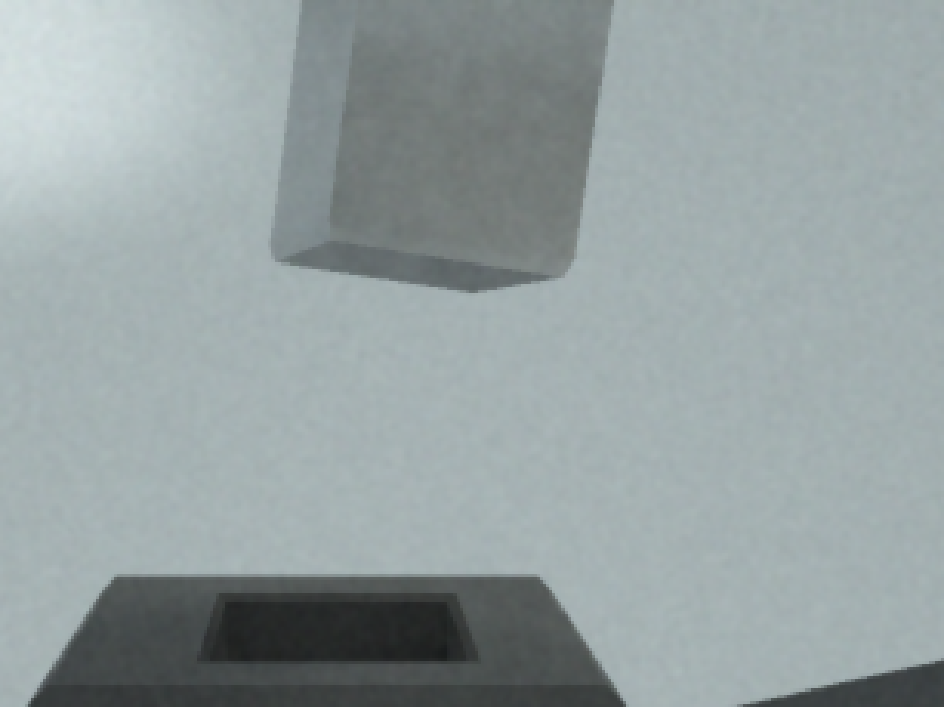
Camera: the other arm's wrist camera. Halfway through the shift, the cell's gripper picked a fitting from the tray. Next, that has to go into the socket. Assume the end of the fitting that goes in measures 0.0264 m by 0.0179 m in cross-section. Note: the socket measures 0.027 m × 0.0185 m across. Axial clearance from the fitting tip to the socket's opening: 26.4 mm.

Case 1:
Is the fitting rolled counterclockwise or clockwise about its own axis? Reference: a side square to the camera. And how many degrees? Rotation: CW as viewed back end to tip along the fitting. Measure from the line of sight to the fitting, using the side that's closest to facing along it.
Counterclockwise, 12.3 degrees
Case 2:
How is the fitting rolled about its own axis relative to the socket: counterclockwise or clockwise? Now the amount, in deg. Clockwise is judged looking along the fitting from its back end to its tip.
Counterclockwise, 10.3 degrees
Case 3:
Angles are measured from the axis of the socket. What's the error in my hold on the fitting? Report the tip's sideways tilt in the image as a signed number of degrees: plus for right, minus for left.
-7.7°
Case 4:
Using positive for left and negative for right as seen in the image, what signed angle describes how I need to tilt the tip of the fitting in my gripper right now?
-7.7°
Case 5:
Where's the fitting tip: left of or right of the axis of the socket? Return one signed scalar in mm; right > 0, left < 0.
5.3
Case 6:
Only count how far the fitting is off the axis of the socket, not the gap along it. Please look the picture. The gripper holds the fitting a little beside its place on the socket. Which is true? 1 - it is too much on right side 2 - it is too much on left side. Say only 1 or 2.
1
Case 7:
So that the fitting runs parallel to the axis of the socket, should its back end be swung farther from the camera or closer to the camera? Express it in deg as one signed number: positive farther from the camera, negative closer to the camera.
-5.5
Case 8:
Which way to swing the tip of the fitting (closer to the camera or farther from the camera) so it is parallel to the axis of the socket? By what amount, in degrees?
Farther, 5.5 degrees
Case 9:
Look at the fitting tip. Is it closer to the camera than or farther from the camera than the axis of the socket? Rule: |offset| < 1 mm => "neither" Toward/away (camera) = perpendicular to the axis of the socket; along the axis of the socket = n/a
Farther
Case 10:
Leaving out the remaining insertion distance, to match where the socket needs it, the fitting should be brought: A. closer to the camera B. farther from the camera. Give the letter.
A
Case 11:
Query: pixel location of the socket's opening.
[337, 624]
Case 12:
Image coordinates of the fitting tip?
[408, 269]
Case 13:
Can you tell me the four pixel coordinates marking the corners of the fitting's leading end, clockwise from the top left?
[274, 262], [330, 240], [562, 277], [473, 293]
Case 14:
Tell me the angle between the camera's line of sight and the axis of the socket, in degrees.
79.3 degrees
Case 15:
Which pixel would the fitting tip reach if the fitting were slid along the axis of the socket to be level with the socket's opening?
[405, 608]
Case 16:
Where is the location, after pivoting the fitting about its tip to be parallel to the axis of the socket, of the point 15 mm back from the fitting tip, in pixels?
[410, 63]
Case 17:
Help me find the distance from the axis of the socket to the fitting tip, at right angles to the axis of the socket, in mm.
8.8 mm
